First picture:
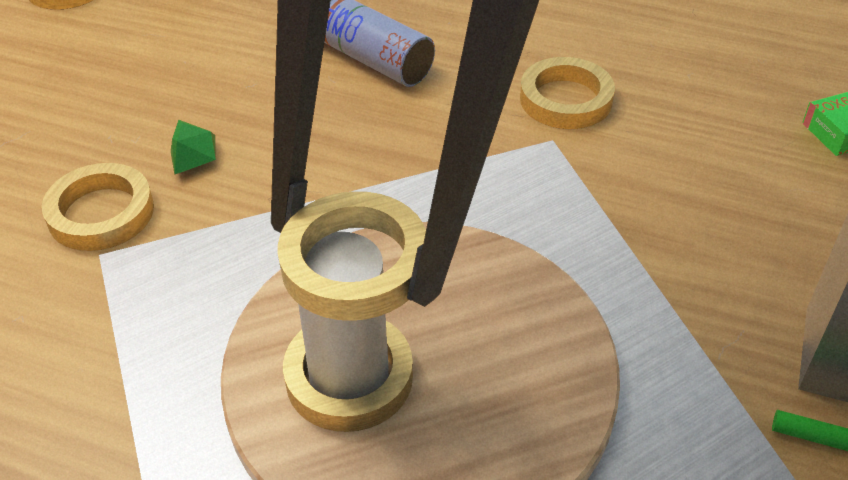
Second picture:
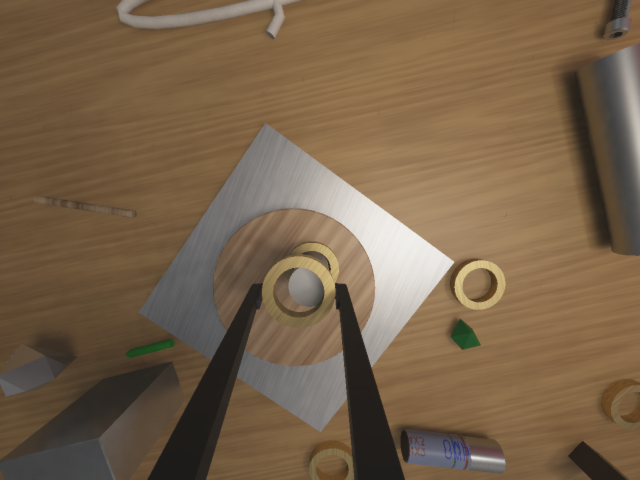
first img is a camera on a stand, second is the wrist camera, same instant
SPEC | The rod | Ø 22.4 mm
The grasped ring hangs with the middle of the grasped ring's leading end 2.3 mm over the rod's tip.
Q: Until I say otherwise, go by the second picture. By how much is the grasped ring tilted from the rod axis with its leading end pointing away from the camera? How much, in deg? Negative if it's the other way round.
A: 1
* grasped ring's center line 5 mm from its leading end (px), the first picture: [353, 250]
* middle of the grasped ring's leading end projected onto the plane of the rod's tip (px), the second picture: [300, 287]
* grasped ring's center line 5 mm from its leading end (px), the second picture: [299, 291]

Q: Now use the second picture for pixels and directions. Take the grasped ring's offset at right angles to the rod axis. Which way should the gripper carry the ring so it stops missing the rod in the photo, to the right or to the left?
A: It should carry it to the right.
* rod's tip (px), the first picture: [337, 263]
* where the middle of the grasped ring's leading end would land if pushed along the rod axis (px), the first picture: [355, 270]
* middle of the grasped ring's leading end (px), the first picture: [355, 264]
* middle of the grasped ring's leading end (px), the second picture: [299, 288]
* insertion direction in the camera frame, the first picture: [0.01, 0.70, 0.72]

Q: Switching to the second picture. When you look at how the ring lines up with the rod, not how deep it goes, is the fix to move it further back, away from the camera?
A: No
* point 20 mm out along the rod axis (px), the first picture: [331, 205]
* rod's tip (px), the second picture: [309, 286]
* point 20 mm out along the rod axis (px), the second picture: [308, 298]
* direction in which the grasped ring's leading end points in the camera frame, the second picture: [-0.01, -0.10, 0.99]
